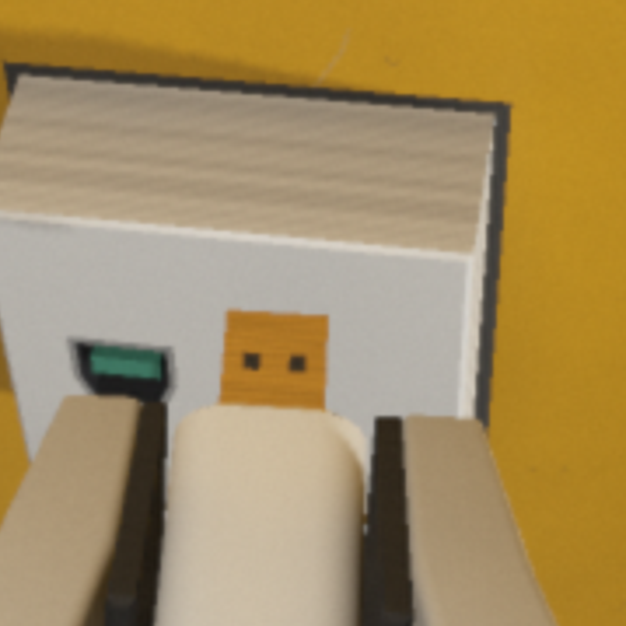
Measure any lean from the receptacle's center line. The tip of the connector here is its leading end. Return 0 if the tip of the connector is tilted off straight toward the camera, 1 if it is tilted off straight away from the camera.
1

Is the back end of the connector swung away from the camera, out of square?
No

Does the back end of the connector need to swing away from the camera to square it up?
Yes

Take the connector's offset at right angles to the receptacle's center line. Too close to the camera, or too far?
Too close.

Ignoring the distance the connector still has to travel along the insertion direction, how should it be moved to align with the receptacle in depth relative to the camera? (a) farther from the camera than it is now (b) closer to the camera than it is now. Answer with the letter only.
a

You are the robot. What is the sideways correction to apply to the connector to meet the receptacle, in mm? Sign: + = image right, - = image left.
-11.8 mm

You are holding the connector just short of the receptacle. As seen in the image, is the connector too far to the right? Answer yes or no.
Yes

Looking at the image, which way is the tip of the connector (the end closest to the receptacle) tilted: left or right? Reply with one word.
left

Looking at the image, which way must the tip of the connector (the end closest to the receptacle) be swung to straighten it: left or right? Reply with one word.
right
